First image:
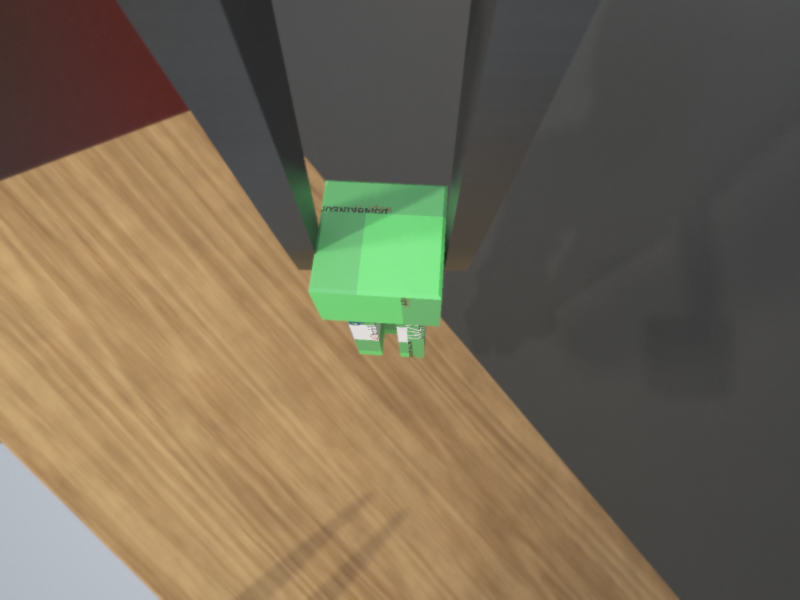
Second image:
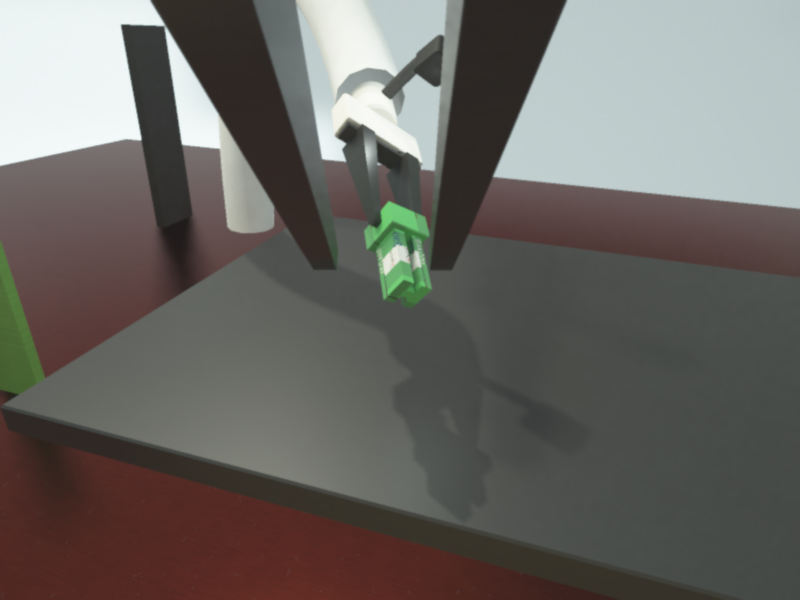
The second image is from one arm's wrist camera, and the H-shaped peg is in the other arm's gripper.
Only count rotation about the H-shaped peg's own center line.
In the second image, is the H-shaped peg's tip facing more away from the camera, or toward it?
Toward

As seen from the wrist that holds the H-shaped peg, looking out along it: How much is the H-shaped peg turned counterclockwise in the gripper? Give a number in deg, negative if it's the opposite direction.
-4
